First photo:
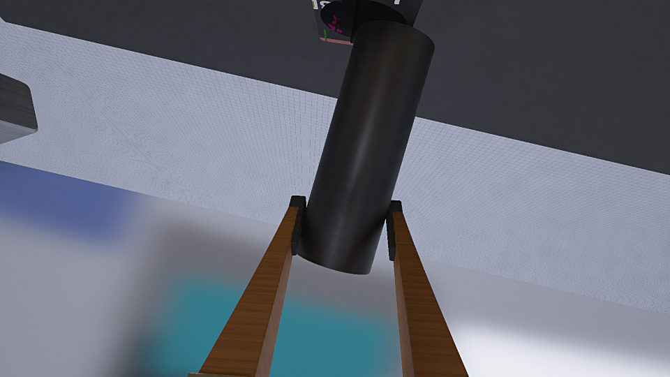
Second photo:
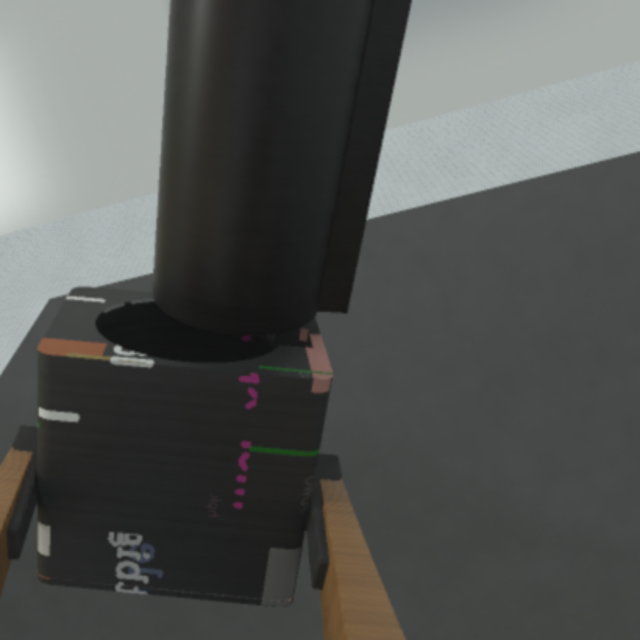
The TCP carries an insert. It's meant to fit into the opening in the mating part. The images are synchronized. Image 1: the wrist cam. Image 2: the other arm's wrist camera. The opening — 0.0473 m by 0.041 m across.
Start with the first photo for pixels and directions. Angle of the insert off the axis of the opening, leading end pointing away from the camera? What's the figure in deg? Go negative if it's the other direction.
0
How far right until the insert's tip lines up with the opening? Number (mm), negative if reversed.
-16.8
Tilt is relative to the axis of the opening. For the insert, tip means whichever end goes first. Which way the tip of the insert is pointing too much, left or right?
It points too much to the right.
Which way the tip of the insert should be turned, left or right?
It should be turned to the left.
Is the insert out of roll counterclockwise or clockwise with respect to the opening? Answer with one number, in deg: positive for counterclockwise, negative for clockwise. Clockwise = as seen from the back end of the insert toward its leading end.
4
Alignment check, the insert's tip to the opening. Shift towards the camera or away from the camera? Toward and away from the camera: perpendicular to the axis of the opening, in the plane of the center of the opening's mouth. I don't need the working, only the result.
towards
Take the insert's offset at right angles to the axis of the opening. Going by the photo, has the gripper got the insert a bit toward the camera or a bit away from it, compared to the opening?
A bit away from the camera, 10.2 mm.
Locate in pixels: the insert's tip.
(395, 41)
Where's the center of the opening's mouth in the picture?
(363, 22)
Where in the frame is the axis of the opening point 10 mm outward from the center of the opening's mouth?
(359, 43)
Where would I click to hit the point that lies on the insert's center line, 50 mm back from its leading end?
(367, 138)
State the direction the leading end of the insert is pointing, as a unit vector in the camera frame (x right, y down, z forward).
[0.28, -0.96, -0.01]
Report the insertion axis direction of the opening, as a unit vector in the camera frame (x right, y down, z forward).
[0.16, -0.99, -0.01]
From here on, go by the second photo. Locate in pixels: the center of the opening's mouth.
(188, 327)
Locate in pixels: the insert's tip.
(234, 297)
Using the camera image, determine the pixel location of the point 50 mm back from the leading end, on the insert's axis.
(262, 70)
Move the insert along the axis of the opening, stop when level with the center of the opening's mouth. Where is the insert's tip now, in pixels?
(233, 307)
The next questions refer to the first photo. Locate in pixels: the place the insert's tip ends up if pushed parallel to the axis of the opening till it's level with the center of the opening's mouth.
(396, 36)
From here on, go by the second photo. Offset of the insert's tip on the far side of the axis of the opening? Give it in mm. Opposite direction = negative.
17.1
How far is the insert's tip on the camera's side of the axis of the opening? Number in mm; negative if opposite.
-17.1
